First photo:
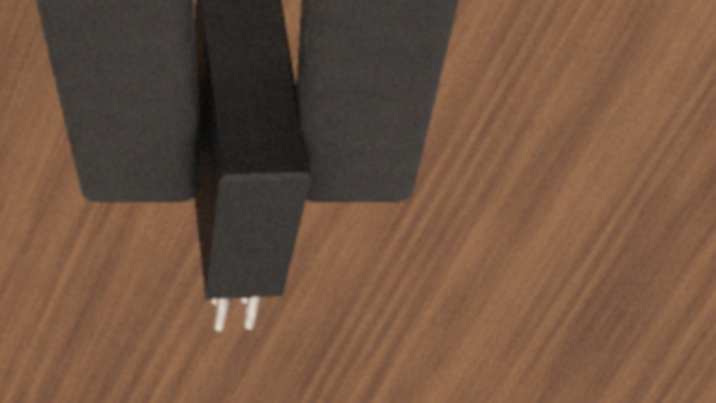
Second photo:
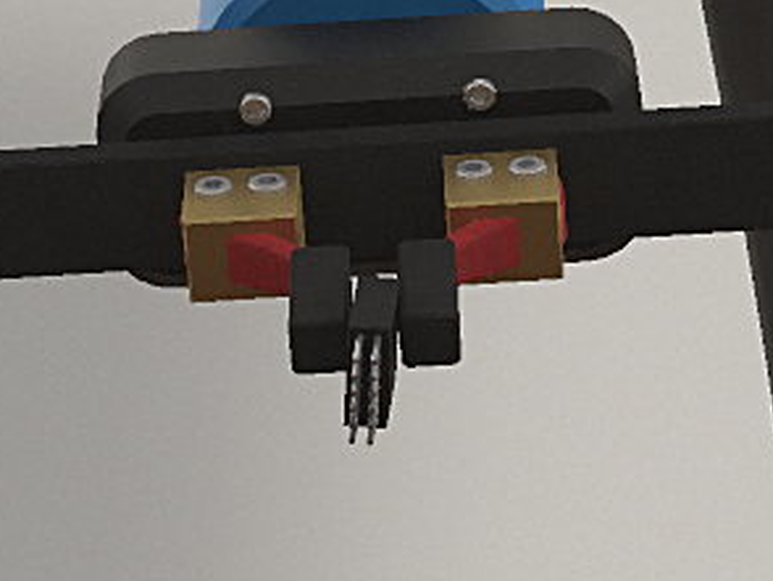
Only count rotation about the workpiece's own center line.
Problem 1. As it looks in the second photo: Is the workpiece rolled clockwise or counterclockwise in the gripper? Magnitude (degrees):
6.4 degrees clockwise

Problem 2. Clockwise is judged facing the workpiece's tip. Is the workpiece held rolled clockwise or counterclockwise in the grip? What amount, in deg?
6.4 degrees clockwise
